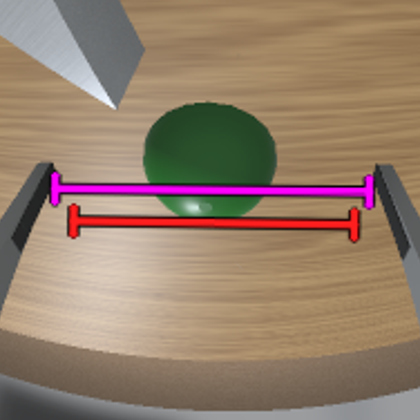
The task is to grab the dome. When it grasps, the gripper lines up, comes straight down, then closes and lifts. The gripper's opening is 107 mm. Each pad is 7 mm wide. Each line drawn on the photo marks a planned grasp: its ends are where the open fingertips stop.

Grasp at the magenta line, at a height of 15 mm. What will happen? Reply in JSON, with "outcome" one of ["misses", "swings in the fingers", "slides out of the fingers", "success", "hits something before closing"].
{"outcome": "slides out of the fingers"}
